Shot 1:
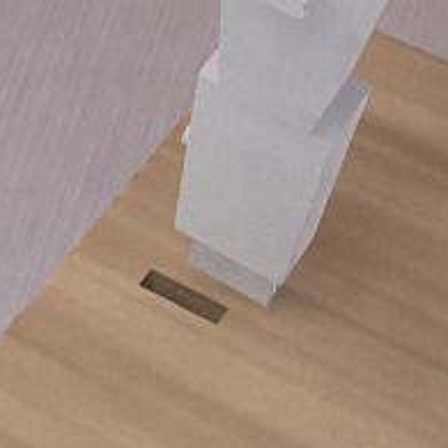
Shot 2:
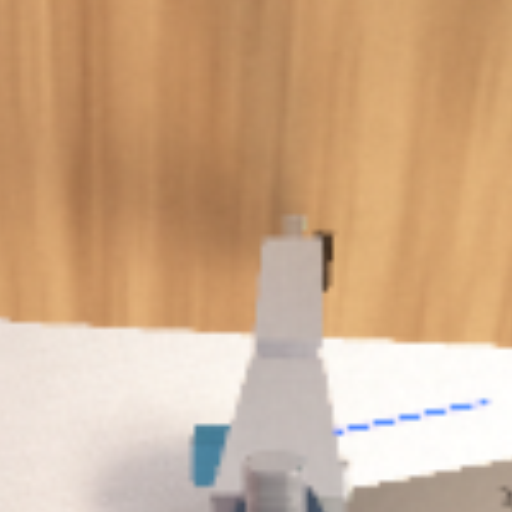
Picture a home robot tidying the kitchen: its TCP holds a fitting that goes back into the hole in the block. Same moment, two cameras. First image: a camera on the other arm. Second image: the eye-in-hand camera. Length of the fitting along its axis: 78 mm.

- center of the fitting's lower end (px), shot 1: x=231, y=277
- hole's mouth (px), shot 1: x=183, y=296
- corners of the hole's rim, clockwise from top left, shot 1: x=151, y=268, x=229, y=308, x=216, y=325, x=138, y=284
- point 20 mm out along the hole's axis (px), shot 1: x=178, y=132
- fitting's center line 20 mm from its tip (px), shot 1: x=273, y=124
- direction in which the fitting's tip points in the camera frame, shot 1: [-0.12, 0.42, 0.90]
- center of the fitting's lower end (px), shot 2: x=294, y=246
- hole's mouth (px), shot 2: x=321, y=261
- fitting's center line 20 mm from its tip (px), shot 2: x=288, y=359
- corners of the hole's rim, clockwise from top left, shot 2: x=314, y=231, x=334, y=232, x=328, y=291, x=308, y=290
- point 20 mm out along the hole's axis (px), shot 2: x=320, y=399
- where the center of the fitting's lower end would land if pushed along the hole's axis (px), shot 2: x=294, y=238
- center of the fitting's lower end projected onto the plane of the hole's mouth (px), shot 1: x=231, y=287
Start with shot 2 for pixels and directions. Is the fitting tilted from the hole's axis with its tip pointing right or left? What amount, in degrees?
1.0° right
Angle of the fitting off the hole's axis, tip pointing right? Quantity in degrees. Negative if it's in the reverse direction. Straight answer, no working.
+1.0
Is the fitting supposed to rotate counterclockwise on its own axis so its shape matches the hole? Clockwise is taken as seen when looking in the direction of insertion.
no
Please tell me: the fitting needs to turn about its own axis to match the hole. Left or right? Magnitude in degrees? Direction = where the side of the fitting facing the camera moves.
3.2° right
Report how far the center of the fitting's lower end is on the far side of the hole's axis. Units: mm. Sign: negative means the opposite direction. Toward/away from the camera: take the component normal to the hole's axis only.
-3.1
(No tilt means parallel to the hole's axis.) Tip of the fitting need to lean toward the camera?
Yes
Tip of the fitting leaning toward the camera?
No
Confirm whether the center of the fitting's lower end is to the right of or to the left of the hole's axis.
left
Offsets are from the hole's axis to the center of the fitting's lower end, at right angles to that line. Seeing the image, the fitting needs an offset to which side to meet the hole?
The right
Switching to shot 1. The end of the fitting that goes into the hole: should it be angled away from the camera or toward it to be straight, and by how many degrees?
Toward the camera, 3.7°
